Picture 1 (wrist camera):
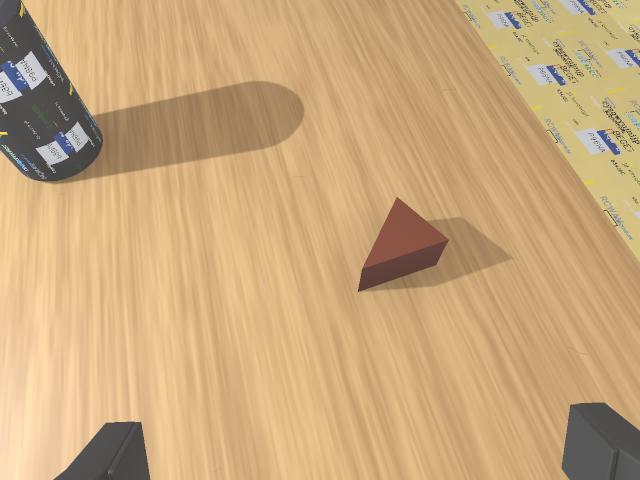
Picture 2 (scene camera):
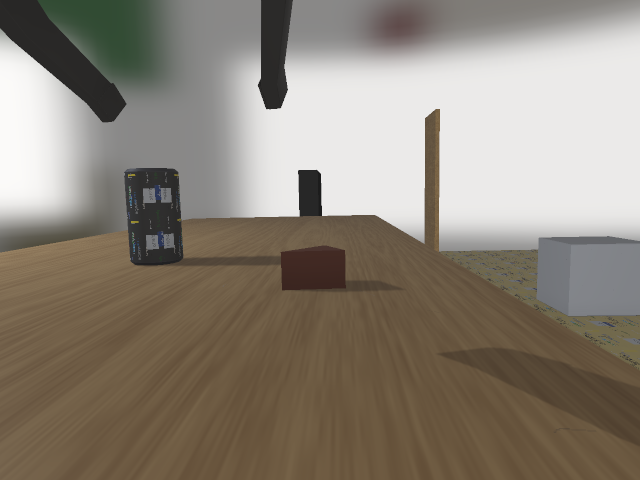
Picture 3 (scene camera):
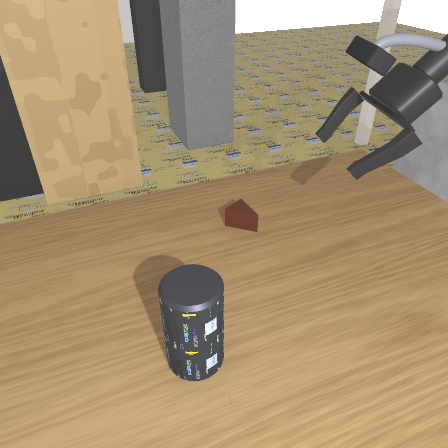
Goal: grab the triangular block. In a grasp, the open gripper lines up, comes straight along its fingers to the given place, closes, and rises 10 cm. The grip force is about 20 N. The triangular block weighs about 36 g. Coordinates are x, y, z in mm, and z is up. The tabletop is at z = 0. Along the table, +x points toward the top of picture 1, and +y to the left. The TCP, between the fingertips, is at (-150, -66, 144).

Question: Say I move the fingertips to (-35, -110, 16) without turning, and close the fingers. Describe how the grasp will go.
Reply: It's held firmly, and lifts cleanly.

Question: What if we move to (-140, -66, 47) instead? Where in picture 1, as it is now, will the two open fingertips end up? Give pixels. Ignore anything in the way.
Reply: (222, 446) and (459, 436)

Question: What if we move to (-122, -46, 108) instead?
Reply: (139, 374) and (441, 362)

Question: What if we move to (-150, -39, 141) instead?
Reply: (48, 454) and (458, 437)

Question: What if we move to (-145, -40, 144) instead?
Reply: (51, 434) and (462, 417)
